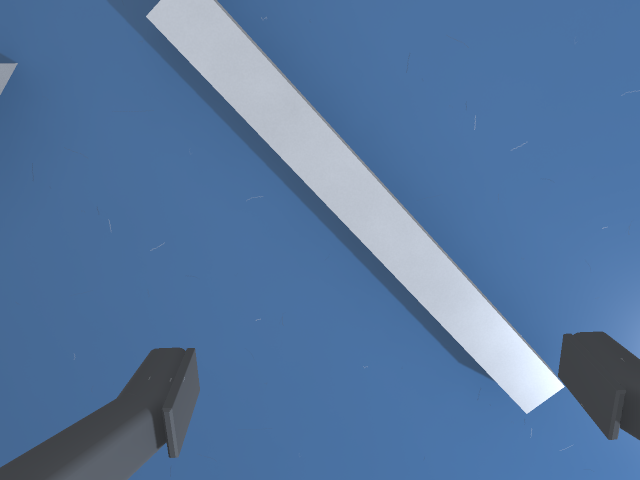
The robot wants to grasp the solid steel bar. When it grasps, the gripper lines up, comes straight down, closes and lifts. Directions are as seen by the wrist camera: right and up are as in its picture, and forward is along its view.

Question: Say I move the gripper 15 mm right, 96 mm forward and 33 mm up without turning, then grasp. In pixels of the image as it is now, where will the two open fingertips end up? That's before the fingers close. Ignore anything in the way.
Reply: [288, 229] and [489, 222]

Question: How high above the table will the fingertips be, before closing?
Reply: 21 mm

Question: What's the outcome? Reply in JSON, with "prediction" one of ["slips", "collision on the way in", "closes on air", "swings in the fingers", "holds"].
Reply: {"prediction": "closes on air"}

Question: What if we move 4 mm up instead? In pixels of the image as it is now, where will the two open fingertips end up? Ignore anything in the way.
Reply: [198, 350] and [559, 336]

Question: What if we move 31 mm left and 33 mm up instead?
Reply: [61, 221] and [424, 208]

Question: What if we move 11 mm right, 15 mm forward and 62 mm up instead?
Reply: [254, 107] and [575, 97]

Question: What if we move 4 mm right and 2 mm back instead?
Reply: [212, 371] and [581, 357]

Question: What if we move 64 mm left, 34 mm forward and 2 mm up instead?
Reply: [3, 333] and [286, 323]

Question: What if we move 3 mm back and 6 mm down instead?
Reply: [194, 399] and [566, 384]
